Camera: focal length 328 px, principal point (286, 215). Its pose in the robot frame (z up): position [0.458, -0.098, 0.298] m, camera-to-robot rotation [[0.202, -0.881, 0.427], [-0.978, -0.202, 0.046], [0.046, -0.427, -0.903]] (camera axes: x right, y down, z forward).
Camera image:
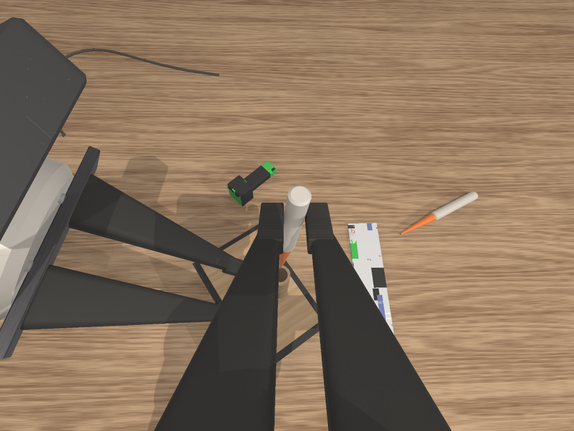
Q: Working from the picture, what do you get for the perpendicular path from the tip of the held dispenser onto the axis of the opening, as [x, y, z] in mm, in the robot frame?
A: [-2.9, -0.5, 0.0]

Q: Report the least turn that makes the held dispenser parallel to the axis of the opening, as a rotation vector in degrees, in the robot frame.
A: [-3, -1, 0]

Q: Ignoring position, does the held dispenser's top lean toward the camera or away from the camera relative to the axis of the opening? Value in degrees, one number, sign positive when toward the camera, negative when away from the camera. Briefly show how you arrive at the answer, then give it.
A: If it were straight, the held dispenser would be seen about 17° from end-on
It's seen about 17° from end-on
Its top leans 17 - 17 = 0°
=> 0

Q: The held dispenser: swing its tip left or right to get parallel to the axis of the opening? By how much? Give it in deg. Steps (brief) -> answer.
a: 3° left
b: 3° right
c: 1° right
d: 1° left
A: Tip at (280, 266)
50 mm back along its center line: (288, 238)
If it were straight, that would be at (283, 238)
The difference has a component of 4.6 px right
At about 1.93 px/mm, that's 4.6 / 1.93 = 2.4 mm
Its top leans asin(2.4 / 50) = 3° that way, so its tip points left
=> b

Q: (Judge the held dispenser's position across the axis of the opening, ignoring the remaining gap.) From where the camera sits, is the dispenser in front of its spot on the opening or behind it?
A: behind

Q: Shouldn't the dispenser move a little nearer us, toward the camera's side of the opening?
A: Yes

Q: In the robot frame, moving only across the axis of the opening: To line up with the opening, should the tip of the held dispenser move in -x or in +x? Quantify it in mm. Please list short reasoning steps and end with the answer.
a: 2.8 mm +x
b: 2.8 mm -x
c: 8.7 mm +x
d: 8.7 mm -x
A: Move right ≈ 0.2 mm, along [0.11, -0.99, 0.00]
Move away from the camera ≈ -2.9 mm, along [0.99, 0.11, 0.00]
x: 0.2 × 0.11 + -2.9 × 0.99 = -2.8 mm
=> b
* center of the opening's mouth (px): (280, 274)
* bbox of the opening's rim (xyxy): [272, 267, 287, 282]
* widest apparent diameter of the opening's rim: 15 px
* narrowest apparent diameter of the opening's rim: 14 px
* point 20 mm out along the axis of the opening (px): (281, 266)
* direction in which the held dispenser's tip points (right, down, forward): [-0.09, 0.43, 0.90]

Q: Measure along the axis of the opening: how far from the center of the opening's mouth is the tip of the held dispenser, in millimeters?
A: Unclear at this size: about 7 to 31 mm. A closer look would settle it.
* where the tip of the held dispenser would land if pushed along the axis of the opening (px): (280, 270)
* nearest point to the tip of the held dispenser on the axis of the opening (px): (280, 270)
